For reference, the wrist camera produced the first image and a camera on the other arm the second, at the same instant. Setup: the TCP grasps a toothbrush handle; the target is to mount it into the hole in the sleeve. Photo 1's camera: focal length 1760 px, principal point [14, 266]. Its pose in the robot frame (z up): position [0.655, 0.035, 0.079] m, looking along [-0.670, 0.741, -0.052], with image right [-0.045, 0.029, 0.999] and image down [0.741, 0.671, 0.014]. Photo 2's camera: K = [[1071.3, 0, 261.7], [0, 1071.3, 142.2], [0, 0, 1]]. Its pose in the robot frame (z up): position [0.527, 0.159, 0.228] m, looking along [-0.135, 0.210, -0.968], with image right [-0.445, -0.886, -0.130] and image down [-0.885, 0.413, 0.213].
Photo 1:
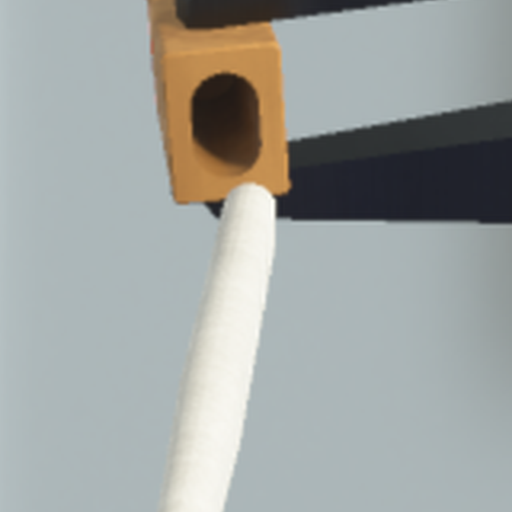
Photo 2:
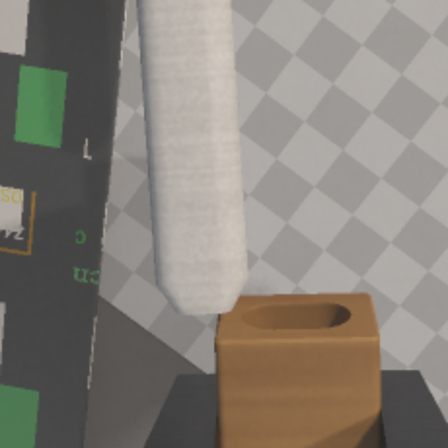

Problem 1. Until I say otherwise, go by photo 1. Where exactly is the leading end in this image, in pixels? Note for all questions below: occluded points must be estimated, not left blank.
[252, 214]

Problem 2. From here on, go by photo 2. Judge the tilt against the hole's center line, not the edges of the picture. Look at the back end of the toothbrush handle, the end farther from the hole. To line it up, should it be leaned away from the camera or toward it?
Toward it

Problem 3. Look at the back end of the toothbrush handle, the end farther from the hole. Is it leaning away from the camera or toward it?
Away

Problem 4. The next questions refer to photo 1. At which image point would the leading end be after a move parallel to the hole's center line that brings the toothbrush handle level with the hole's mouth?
[250, 209]

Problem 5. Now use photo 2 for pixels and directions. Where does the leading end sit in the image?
[204, 310]

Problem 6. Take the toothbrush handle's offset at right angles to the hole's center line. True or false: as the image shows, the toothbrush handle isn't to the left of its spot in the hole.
False

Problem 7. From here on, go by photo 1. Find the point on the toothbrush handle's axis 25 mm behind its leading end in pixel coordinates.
[234, 298]

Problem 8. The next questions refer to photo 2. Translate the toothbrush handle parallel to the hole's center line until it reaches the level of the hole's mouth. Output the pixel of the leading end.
[204, 324]

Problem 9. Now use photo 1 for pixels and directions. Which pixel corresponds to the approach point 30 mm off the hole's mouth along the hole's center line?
[249, 207]

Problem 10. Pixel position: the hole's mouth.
[226, 125]

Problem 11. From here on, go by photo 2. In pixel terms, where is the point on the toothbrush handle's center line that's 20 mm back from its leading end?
[194, 158]

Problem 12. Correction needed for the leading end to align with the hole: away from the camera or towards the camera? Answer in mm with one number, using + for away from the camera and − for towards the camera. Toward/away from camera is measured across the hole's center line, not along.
1.9

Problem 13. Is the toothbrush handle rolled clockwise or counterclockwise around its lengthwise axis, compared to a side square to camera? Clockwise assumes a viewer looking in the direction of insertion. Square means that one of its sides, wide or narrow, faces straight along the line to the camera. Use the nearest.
clockwise

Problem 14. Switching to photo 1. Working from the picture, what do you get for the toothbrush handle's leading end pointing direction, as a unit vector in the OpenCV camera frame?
[0.20, -0.43, 0.88]

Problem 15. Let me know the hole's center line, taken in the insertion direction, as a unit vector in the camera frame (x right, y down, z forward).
[0.02, -0.39, 0.92]

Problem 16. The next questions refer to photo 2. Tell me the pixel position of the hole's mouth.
[296, 315]
